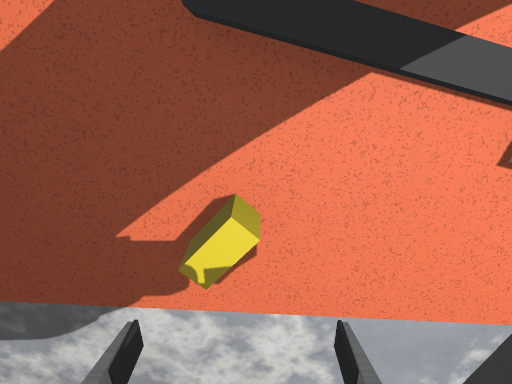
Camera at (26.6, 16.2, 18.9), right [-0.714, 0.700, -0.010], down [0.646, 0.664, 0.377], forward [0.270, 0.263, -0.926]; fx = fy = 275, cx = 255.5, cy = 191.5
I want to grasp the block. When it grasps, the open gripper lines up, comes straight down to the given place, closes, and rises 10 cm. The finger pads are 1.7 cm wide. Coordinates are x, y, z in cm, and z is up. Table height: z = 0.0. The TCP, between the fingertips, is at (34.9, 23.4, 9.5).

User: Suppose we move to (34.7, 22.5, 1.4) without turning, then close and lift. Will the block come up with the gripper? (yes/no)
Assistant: yes

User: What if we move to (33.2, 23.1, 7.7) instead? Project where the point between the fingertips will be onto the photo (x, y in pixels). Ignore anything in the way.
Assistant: (258, 283)

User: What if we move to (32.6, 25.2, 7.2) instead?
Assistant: (295, 292)

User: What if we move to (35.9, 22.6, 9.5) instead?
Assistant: (210, 335)

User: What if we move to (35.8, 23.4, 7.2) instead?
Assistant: (228, 305)

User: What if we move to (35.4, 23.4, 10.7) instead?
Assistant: (226, 361)

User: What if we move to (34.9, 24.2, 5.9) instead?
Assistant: (252, 287)

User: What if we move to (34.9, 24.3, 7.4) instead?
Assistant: (253, 309)
